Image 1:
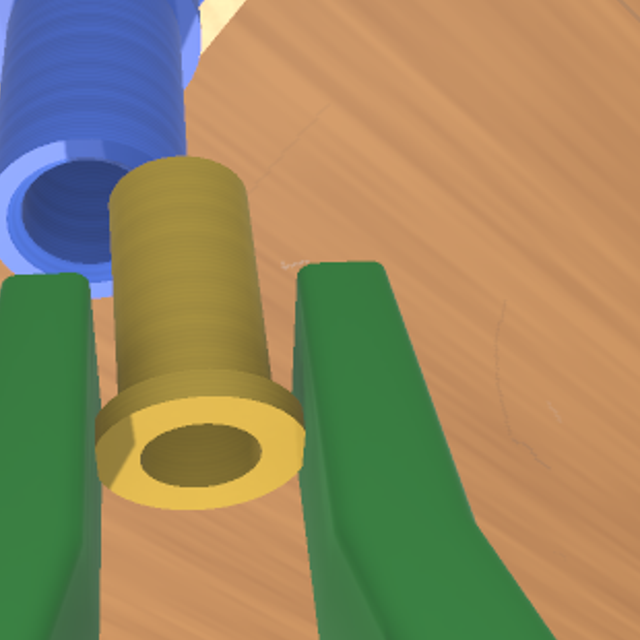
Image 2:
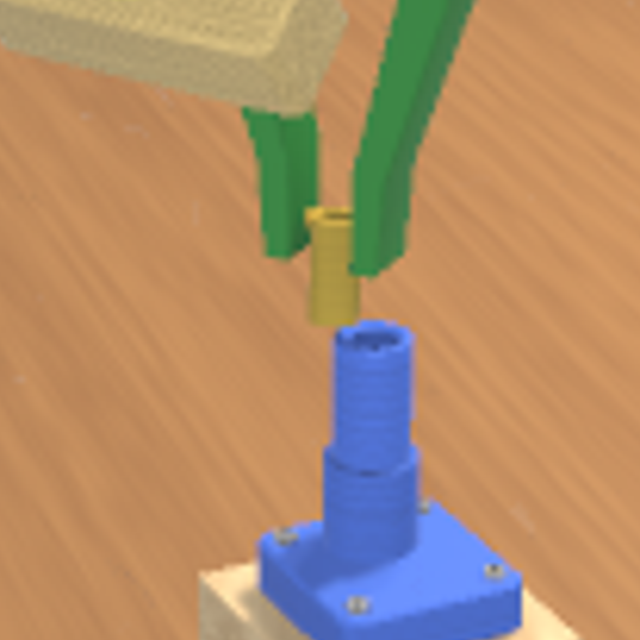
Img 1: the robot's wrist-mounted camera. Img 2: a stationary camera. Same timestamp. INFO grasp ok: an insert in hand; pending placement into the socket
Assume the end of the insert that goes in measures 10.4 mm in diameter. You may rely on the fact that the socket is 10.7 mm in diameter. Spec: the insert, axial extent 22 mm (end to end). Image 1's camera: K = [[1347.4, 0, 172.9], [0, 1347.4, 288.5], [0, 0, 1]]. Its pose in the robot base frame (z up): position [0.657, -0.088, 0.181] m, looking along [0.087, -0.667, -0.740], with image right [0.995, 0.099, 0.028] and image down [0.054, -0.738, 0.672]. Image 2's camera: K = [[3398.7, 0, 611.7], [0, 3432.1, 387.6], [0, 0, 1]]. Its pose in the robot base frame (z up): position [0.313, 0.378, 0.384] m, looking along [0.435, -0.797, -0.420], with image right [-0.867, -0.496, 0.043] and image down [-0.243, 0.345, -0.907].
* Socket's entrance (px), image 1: (88, 222)
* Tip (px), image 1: (178, 204)
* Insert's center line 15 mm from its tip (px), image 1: (193, 369)
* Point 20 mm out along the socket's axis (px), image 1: (82, 409)
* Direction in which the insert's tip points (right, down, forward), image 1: [-0.06, -0.78, 0.62]
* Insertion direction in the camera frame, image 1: [-0.03, -0.67, 0.74]
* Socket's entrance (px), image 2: (373, 336)
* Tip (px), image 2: (332, 321)
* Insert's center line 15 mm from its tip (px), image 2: (336, 248)
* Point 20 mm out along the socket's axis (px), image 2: (374, 245)
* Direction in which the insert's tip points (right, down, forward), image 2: [-0.08, 0.96, 0.26]
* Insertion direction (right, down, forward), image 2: [-0.04, 0.91, 0.42]
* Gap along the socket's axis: 3.7 mm
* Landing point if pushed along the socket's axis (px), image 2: (332, 337)
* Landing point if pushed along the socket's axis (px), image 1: (176, 174)
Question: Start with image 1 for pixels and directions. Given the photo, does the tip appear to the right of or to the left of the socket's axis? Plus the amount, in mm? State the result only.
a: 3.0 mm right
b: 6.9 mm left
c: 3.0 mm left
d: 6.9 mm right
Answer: d
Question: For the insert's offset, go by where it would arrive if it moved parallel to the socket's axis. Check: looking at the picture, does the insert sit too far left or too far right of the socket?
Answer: Too far right
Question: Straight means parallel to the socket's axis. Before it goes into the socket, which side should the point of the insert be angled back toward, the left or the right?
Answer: It should be angled back toward the right.
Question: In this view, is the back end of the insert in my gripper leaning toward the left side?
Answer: No
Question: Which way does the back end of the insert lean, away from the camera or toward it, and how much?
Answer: Away from the camera, 9 degrees.
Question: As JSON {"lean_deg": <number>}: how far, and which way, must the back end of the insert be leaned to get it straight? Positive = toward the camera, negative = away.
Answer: {"lean_deg": 9}
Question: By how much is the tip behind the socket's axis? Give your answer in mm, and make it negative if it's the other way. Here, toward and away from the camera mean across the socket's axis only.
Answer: -4.7
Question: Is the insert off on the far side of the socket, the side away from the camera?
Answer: No
